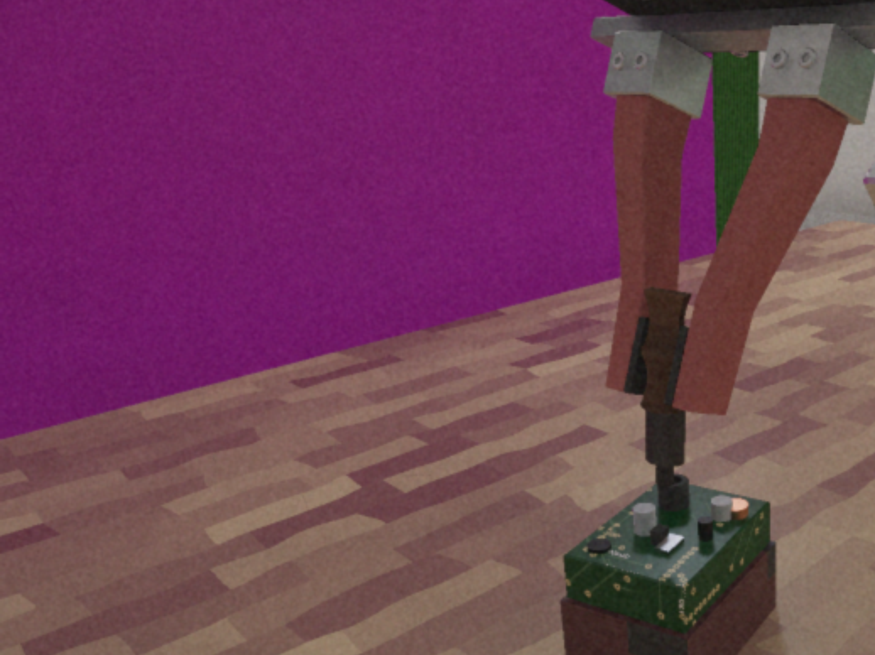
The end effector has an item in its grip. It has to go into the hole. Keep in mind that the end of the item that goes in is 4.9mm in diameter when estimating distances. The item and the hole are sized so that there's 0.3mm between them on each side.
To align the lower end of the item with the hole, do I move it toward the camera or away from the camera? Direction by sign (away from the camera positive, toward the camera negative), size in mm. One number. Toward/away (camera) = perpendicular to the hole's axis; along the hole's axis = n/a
+19.1

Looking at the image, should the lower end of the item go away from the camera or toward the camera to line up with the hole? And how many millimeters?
away, 19.1 mm

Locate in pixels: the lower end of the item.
[664, 482]

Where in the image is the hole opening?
[673, 479]

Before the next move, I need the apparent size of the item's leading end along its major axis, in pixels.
18 px

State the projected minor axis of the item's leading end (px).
8 px

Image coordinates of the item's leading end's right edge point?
[673, 482]

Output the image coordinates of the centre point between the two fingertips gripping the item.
[664, 400]

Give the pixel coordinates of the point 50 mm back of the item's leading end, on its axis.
[667, 304]

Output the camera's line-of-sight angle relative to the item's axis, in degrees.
64°

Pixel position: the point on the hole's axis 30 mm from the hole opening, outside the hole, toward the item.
[668, 384]

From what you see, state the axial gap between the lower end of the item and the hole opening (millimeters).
8.6 mm

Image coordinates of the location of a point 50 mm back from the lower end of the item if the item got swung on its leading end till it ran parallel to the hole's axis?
[656, 305]

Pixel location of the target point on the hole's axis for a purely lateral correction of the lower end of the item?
[671, 453]
